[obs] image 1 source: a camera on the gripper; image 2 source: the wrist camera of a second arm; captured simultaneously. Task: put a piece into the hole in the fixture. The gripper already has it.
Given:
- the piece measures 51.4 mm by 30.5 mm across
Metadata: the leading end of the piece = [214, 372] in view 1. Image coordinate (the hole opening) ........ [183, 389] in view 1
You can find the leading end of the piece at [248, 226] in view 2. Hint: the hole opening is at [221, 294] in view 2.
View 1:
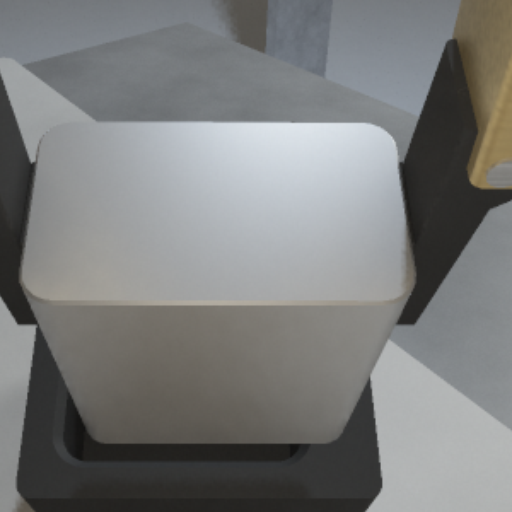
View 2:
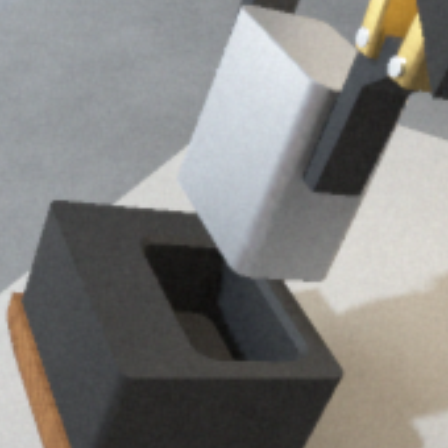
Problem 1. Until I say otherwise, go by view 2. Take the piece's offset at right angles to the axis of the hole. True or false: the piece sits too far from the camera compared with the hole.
True
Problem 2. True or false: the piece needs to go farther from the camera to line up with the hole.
False
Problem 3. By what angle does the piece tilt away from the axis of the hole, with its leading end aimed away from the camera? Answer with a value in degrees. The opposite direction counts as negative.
-1
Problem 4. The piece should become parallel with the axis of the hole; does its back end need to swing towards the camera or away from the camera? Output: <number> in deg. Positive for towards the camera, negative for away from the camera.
1
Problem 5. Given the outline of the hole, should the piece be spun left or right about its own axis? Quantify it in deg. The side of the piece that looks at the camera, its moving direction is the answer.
0°
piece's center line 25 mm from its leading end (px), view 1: [215, 315]
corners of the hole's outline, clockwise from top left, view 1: [72, 326], [296, 326], [304, 459], [58, 459]
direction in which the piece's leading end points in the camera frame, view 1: [0.00, 0.46, 0.89]
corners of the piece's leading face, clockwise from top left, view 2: [173, 174], [258, 184], [329, 282], [236, 276]
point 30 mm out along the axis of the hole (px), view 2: [257, 208]
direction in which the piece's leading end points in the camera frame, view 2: [-0.30, 0.87, 0.38]
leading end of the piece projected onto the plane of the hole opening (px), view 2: [226, 280]
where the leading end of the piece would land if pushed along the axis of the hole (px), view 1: [214, 408]
